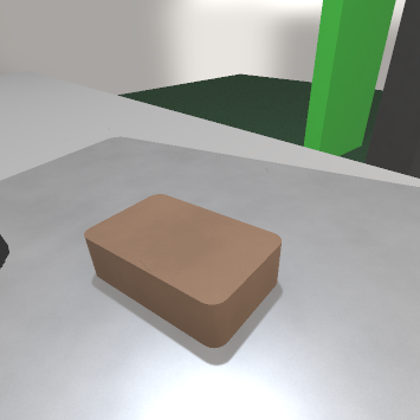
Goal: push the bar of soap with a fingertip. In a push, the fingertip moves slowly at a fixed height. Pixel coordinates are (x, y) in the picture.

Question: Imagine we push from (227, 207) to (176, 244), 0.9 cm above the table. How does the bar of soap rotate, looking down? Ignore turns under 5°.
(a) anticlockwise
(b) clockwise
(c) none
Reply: a
